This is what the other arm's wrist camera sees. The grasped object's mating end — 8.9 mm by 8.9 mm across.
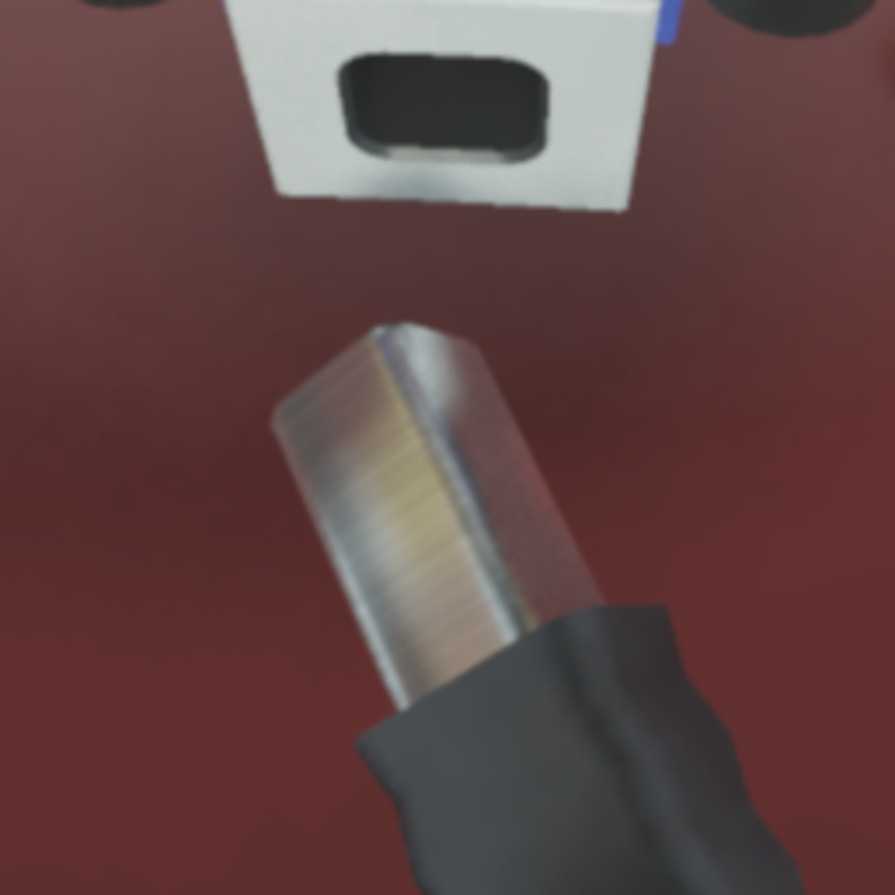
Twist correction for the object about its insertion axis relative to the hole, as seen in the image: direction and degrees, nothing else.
clockwise 34°

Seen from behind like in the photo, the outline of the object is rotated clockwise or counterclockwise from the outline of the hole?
counterclockwise

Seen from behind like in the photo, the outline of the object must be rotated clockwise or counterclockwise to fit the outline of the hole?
clockwise

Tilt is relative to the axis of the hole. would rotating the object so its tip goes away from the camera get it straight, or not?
no

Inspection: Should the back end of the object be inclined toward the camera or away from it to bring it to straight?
The back end should be inclined 6° away from the camera.

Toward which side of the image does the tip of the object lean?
Left

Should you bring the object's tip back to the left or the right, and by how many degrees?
The right, 27°

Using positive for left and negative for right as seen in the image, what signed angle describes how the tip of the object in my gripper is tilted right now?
27°

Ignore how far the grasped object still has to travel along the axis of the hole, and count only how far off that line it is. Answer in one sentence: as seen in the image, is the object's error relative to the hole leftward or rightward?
Its error is leftward.

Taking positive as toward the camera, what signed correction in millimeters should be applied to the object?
+3.6 mm

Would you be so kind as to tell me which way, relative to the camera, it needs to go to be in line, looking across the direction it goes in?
Toward the camera
